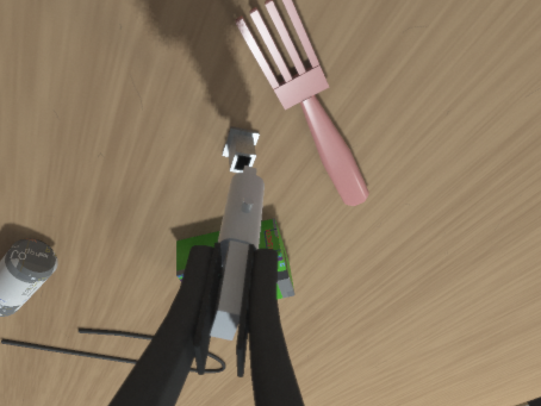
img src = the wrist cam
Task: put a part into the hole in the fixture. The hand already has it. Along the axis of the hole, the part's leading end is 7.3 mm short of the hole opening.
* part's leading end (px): (248, 174)
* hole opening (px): (242, 163)
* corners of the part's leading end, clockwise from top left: (244, 164), (257, 168), (252, 183), (240, 179)
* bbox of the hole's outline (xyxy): [233, 154, 252, 171]
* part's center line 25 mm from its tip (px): (243, 211)
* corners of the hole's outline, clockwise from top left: (238, 154), (252, 157), (246, 171), (233, 169)
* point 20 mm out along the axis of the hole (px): (247, 199)
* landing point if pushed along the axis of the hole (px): (247, 161)

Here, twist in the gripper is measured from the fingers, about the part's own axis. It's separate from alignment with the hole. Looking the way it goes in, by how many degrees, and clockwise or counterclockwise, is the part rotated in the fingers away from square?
It's rotated 15° clockwise away from square.

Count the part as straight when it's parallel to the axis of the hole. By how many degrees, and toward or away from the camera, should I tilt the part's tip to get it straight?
13 degrees, toward the camera.

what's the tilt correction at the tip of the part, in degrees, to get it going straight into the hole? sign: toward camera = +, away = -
+13°

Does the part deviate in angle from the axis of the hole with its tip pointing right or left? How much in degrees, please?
9 degrees right

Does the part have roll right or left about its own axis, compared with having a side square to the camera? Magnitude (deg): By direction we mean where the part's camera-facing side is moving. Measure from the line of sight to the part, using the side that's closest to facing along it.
7 degrees right

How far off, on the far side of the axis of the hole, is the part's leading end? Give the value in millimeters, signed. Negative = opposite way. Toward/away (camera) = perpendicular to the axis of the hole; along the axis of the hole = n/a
-1

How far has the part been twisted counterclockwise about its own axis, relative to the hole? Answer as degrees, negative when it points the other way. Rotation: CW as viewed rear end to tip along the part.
2
